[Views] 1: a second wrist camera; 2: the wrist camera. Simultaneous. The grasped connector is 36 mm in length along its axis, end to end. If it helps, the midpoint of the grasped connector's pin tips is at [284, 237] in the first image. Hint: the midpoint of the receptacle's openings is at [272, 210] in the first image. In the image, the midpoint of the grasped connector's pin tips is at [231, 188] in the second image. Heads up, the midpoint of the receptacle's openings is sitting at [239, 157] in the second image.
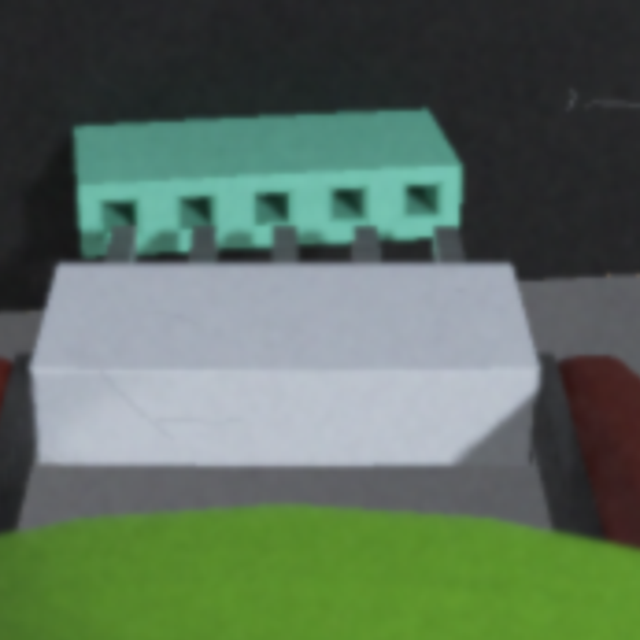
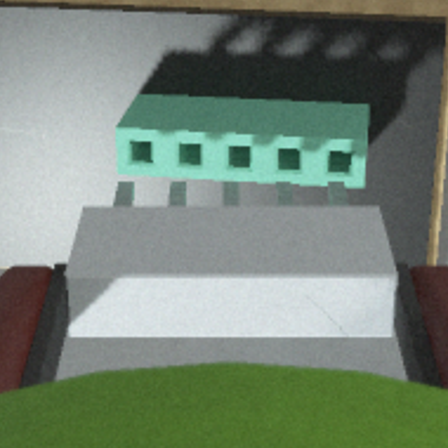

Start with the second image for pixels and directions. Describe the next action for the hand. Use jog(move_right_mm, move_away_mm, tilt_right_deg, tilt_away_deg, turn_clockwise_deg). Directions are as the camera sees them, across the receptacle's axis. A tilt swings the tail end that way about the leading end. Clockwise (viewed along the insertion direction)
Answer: jog(-0.4, -1.2, -8, 2, 0)
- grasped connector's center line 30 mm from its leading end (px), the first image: [284, 381]
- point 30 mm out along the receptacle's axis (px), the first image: [316, 343]
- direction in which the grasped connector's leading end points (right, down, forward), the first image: [0.00, -0.45, 0.89]
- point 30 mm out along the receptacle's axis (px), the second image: [210, 239]
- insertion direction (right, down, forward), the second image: [0.14, -0.44, 0.89]
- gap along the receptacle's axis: 0.95 cm
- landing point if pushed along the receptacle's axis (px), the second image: [239, 164]
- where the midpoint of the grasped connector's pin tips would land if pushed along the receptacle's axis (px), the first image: [272, 199]
